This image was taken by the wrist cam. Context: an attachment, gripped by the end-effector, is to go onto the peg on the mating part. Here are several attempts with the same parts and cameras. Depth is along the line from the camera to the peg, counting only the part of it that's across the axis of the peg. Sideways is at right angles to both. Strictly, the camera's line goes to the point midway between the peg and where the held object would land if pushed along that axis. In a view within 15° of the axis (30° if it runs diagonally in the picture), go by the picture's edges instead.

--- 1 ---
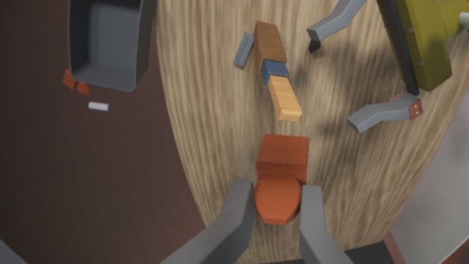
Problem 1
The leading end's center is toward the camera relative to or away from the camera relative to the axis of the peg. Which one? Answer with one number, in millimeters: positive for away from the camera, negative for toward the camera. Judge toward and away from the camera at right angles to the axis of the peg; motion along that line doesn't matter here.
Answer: -5.4
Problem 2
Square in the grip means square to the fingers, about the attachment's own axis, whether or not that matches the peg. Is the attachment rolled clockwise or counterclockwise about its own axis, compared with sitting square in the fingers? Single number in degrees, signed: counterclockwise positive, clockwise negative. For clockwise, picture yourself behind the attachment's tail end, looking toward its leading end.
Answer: 0
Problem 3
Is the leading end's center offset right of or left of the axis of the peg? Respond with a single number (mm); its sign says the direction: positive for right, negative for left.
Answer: -9.5
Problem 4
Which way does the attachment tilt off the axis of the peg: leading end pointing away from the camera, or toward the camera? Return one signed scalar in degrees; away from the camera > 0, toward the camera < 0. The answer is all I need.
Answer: 11
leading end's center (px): (286, 148)
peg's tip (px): (291, 117)
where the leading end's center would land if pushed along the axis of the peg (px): (276, 116)
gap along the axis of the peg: 32.3 mm

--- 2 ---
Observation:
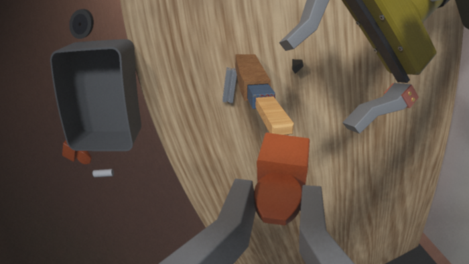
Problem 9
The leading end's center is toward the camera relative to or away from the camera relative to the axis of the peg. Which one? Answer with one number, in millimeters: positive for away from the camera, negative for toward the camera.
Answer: -4.5
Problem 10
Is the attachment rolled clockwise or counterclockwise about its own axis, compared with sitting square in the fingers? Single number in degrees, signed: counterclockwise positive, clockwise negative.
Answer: -4
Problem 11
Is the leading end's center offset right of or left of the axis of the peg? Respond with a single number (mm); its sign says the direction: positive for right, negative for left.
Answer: -4.4
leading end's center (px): (286, 147)
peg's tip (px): (283, 130)
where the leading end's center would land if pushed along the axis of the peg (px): (275, 129)
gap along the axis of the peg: 24.1 mm

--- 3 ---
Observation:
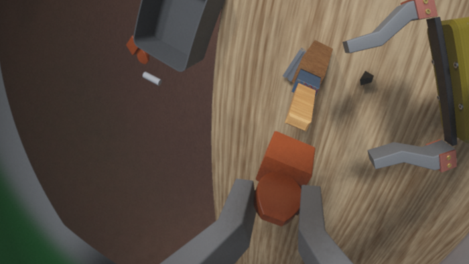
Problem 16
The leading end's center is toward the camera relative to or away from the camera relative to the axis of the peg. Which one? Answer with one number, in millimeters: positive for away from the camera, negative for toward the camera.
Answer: 7.6
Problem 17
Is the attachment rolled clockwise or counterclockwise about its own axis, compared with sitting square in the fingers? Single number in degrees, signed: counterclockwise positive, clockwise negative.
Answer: -20
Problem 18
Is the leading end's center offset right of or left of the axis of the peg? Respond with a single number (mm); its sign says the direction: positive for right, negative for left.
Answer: -1.0
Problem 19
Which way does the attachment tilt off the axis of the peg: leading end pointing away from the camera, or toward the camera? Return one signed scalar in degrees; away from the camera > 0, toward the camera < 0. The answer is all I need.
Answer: 0
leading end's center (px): (289, 150)
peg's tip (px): (297, 123)
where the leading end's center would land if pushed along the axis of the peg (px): (294, 132)
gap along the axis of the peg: 21.2 mm

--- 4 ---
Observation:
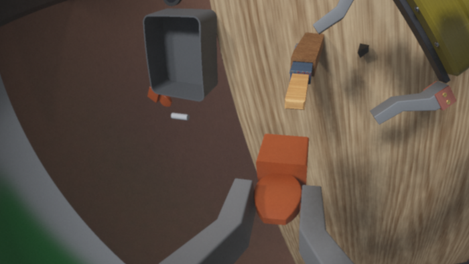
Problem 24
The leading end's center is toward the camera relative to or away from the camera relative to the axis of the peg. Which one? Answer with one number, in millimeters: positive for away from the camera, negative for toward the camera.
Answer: 0.0
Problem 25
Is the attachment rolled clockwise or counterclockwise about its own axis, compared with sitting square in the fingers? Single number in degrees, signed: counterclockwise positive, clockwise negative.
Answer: 0
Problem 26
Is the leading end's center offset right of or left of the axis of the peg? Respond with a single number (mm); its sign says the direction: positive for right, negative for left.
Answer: 0.0
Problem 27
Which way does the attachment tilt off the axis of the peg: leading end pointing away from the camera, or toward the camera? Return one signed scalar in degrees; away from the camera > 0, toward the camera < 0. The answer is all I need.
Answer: 0
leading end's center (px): (286, 148)
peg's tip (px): (294, 105)
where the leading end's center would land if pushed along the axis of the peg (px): (294, 105)
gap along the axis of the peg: 53.4 mm

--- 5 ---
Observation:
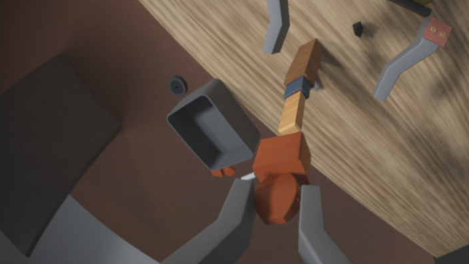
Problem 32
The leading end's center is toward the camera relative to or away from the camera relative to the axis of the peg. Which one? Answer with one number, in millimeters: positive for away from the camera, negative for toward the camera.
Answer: -13.8
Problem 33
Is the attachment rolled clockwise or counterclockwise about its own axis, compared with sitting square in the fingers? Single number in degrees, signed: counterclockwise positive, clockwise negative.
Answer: 19
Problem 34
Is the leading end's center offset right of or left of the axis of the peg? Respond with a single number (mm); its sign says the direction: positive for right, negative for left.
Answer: 0.0
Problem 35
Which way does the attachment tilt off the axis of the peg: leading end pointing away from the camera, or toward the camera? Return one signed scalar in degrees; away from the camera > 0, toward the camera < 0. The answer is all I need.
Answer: 0
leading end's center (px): (286, 147)
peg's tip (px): (289, 131)
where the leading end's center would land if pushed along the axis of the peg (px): (292, 116)
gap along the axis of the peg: 36.7 mm

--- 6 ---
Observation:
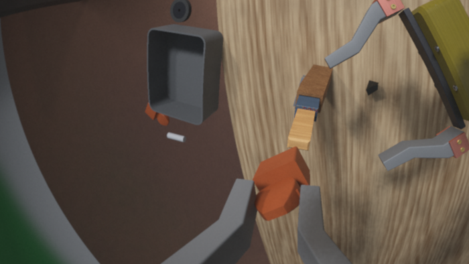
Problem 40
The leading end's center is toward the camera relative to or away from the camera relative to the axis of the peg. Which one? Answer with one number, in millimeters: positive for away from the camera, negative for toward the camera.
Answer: 3.5
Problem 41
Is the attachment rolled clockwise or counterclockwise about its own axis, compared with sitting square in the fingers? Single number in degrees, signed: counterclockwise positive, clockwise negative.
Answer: 30
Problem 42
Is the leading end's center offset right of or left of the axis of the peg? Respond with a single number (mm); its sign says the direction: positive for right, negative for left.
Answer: -5.0
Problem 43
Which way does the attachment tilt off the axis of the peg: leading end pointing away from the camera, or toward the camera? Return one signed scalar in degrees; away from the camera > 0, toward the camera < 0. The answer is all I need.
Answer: 14
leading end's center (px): (285, 167)
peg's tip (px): (298, 145)
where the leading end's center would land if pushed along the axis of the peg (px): (290, 147)
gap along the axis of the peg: 25.1 mm

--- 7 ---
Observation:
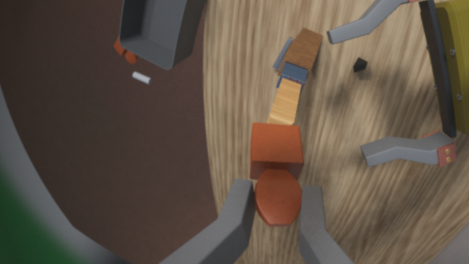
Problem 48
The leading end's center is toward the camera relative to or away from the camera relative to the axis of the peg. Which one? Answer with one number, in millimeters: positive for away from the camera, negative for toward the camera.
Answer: -0.3
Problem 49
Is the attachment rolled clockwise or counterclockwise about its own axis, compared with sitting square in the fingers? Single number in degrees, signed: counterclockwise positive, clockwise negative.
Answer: -12
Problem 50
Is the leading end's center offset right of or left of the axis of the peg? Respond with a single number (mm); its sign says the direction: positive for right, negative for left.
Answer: -1.6
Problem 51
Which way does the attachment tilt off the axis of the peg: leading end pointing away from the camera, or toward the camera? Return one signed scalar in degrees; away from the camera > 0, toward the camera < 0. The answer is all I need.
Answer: -12
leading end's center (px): (274, 134)
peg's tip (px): (279, 124)
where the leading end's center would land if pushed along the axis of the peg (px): (277, 123)
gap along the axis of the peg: 11.3 mm

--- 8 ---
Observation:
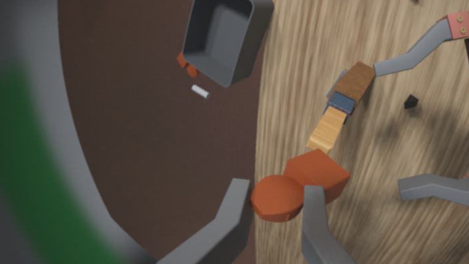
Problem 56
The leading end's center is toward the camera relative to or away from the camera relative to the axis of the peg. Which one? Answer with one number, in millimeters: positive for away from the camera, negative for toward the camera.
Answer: 1.7
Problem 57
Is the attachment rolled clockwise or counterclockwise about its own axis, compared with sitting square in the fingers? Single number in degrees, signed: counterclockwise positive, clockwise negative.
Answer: -19
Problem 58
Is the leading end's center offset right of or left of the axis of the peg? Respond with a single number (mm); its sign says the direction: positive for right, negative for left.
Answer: 12.4
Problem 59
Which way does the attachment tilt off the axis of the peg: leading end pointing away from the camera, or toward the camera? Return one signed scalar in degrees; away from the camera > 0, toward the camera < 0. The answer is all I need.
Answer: 2
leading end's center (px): (328, 172)
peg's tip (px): (318, 148)
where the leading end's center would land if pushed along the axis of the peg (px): (334, 158)
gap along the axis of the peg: 16.3 mm
